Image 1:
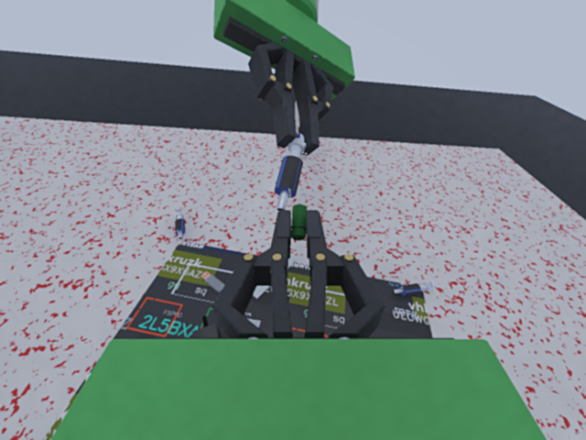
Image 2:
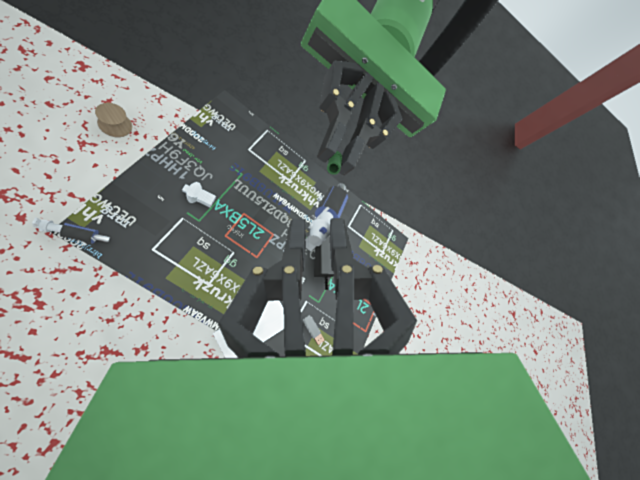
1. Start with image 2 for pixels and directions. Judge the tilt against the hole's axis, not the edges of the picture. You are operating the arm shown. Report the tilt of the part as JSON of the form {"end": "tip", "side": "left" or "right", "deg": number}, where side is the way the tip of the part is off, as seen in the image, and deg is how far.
{"end": "tip", "side": "right", "deg": 9}

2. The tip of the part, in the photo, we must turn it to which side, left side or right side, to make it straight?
left

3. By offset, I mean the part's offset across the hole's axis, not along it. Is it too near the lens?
No

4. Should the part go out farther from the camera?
No

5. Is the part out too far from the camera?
Yes

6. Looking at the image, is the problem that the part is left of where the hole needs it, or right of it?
It's right of it.

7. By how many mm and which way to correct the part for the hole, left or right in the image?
9 mm left

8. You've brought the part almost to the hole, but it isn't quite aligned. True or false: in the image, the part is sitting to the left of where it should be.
False
